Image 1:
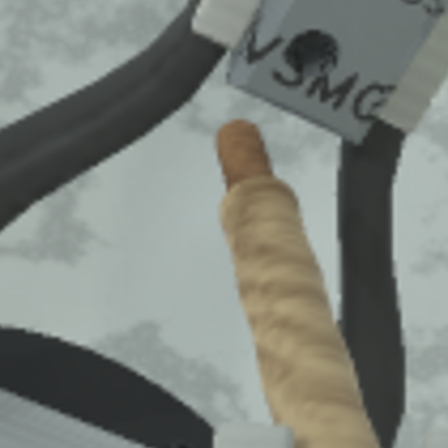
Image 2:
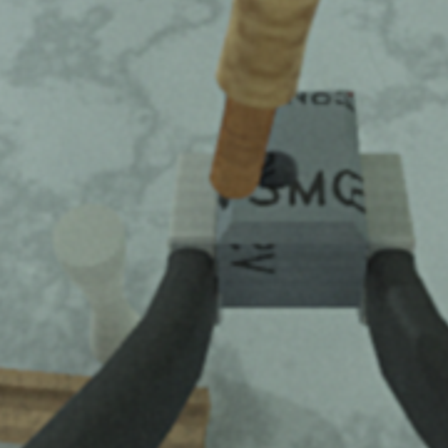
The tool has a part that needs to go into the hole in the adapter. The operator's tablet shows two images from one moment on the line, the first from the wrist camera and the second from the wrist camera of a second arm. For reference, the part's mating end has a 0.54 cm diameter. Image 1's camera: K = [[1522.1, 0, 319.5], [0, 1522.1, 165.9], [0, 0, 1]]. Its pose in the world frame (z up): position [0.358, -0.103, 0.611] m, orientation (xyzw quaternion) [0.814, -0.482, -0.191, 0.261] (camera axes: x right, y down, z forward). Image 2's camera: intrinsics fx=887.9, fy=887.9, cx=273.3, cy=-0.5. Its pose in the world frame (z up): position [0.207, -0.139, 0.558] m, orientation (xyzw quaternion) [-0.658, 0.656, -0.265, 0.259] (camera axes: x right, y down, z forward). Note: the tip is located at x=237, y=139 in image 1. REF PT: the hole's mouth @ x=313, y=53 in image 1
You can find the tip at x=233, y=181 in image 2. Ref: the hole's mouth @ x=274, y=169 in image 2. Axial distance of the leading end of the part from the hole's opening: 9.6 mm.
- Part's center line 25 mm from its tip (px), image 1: x=275, y=266
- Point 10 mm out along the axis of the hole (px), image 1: x=311, y=96
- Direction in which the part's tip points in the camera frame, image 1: [-0.19, -0.52, 0.83]
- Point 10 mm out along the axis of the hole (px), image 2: x=274, y=116
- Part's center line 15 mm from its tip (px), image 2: x=257, y=77
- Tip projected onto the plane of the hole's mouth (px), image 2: x=235, y=232
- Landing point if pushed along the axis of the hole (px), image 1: x=243, y=97

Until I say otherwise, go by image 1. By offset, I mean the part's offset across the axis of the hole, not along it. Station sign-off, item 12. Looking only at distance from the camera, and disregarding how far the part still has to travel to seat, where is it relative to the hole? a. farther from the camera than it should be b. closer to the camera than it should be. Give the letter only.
a

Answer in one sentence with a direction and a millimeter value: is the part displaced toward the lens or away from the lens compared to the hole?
It is displaced 6.7 mm away from the lens.

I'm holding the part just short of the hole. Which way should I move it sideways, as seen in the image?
Right.

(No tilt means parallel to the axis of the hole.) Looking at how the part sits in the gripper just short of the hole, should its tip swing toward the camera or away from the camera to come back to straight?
Its tip should swing 2° toward the camera.

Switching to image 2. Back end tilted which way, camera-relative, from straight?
Away from the camera.
